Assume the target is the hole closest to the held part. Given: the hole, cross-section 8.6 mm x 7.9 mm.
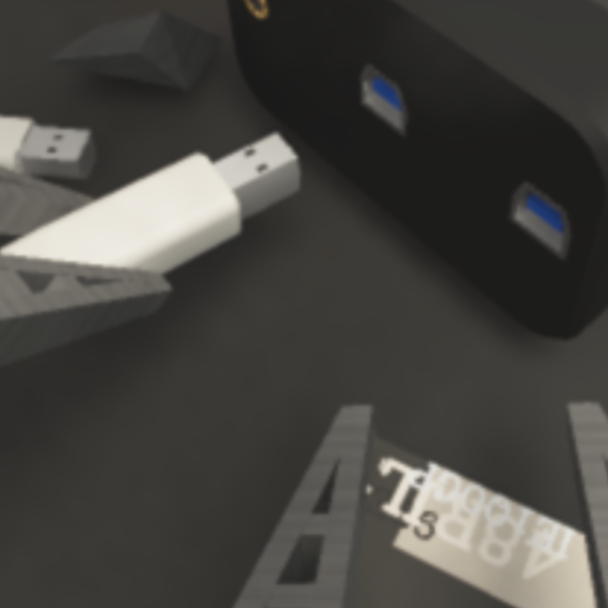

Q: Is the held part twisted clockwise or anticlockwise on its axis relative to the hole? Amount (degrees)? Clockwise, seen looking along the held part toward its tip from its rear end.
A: Hard to tell from this view: somewhere between 30° clockwise and 2° clockwise. I'd look again from closer, or from another side.
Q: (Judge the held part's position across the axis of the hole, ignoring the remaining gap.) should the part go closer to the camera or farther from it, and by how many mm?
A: closer to the camera, 9.2 mm
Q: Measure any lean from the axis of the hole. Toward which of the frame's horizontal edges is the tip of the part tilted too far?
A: Toward the bottom edge
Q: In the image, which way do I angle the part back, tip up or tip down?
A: Tip up
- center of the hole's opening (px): (383, 98)
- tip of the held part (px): (287, 158)
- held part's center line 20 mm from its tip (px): (174, 215)
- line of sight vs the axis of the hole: 61°
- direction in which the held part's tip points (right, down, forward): [0.78, -0.43, 0.46]
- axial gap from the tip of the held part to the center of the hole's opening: 15.6 mm
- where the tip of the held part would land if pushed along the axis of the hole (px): (360, 111)
